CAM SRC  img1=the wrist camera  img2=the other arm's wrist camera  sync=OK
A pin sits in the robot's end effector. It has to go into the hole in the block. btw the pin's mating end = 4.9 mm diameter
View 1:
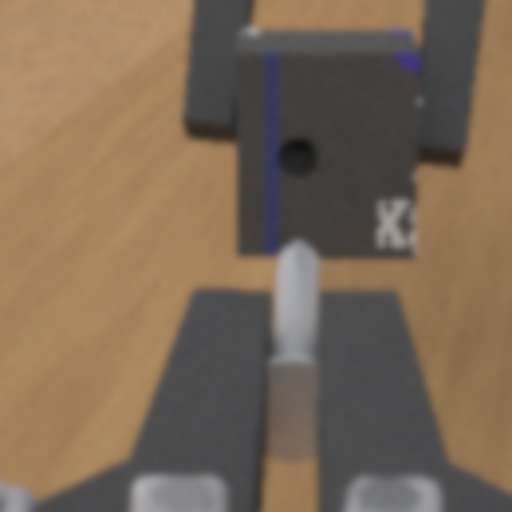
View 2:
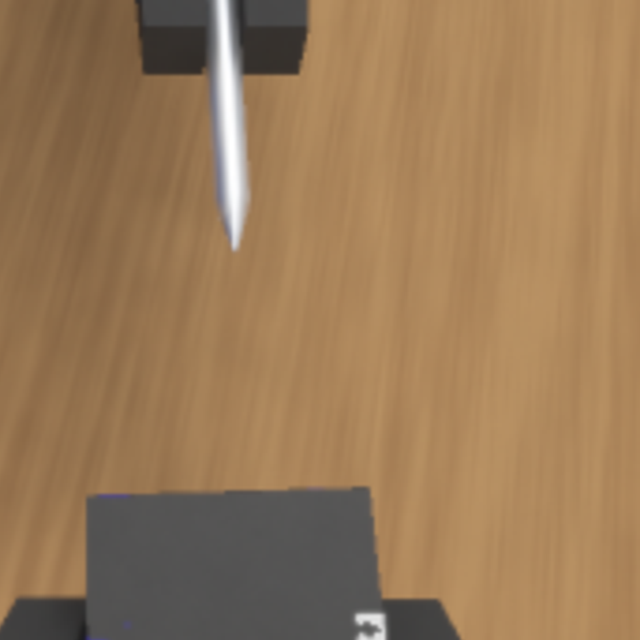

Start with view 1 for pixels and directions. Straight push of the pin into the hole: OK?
Yes. It's lined up and straight, so push it straight in.
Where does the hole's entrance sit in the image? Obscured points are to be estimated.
[298, 157]
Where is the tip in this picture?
[299, 241]
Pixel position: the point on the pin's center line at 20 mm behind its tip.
[296, 304]
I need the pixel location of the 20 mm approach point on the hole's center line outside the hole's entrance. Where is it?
[296, 198]
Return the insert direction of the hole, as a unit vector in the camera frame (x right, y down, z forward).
[0.01, -0.20, 0.98]
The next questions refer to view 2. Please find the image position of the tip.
[234, 250]
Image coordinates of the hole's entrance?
[257, 532]
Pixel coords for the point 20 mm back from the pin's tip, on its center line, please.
[227, 119]
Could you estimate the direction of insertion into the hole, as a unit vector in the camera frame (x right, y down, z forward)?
[0.05, 0.92, -0.38]
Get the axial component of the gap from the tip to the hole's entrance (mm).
37 mm
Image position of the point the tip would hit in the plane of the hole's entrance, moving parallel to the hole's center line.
[252, 532]
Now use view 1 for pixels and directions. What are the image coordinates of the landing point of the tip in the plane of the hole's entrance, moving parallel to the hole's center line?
[302, 157]
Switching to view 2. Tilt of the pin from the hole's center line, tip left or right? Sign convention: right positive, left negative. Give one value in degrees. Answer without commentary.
0
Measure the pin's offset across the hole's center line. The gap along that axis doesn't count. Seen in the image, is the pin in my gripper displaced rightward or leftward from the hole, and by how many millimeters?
Leftward, 1 mm
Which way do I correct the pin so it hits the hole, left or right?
right
